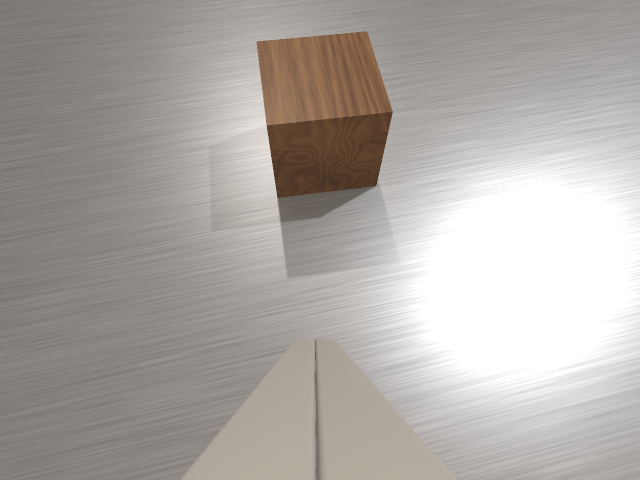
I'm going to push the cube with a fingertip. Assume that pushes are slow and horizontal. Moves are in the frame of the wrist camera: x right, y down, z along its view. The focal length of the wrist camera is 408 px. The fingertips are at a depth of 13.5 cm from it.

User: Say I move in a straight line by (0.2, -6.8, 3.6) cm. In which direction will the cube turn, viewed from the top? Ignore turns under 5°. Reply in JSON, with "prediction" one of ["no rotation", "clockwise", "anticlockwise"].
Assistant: {"prediction": "no rotation"}

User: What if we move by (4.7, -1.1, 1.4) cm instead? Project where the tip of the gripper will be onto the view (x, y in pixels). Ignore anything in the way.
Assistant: (443, 304)

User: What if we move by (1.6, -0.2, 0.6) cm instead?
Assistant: (361, 334)

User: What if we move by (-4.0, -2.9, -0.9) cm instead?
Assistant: (185, 257)

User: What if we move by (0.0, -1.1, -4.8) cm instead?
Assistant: (311, 351)

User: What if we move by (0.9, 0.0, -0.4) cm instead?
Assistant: (341, 348)

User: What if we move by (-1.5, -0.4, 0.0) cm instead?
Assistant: (270, 334)

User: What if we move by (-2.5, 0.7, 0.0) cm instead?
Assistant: (240, 365)
